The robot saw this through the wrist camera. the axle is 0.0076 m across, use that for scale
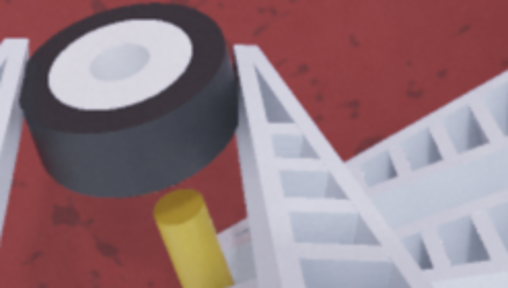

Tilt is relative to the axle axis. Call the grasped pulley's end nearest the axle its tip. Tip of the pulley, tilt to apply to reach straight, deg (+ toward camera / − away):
5°
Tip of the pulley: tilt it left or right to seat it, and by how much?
Right by 4°
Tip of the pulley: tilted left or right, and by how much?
Left by 4°
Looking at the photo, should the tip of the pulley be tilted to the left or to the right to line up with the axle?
To the right.
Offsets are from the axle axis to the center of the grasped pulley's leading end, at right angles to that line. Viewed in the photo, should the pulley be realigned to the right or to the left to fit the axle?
Right
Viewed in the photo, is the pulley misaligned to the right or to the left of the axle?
Left
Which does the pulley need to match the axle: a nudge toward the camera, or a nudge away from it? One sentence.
It needs a nudge away from the camera.
